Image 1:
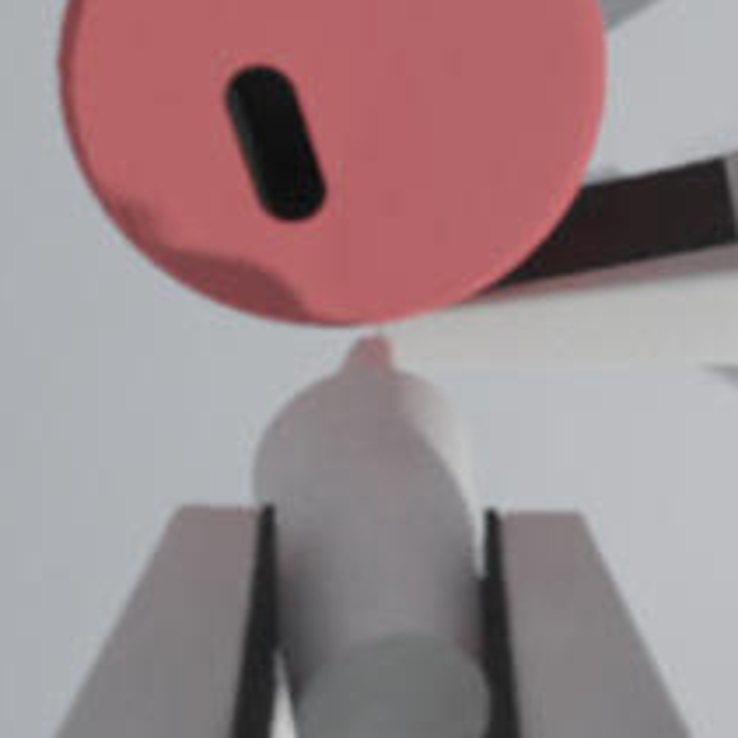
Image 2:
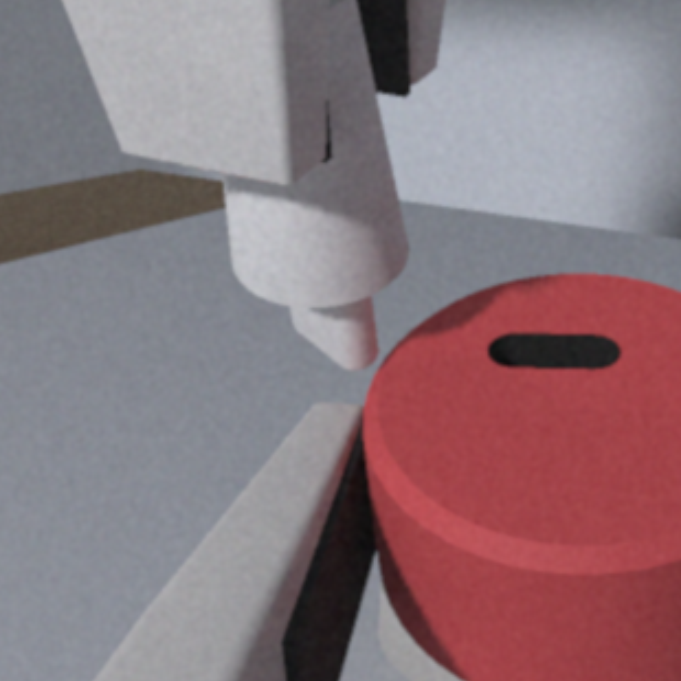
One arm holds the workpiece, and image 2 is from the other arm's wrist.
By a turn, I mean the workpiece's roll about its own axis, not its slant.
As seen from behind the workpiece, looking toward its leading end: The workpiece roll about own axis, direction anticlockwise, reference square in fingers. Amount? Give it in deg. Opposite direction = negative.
-25

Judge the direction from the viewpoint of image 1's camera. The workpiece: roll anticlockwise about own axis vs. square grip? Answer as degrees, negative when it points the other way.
-25

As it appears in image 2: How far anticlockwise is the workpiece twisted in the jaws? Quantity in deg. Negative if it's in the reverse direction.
-25

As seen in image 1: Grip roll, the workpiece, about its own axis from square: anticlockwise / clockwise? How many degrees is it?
25° clockwise
